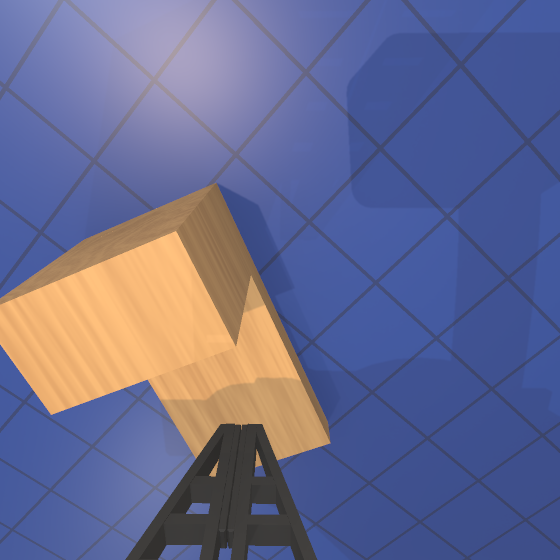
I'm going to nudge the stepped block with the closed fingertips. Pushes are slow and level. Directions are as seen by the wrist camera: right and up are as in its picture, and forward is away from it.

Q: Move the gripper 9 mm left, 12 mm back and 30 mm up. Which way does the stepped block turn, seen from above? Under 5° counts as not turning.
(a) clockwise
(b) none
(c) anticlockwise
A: c

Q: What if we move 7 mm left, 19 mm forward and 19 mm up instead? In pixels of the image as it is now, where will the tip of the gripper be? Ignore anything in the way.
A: (219, 334)
